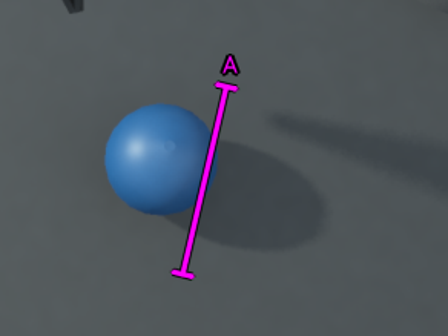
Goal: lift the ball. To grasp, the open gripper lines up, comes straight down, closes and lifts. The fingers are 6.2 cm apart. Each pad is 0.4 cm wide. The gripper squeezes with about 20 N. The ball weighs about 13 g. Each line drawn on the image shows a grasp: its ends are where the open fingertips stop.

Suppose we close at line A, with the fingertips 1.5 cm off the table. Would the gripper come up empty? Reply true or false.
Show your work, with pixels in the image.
Open fingertips: (182, 274) and (226, 86)
Way in: clear.
The fingers overlap it by 1.3 cm from their tips.
They only catch its edge, so the first finger pushes it aside.
Answer: true
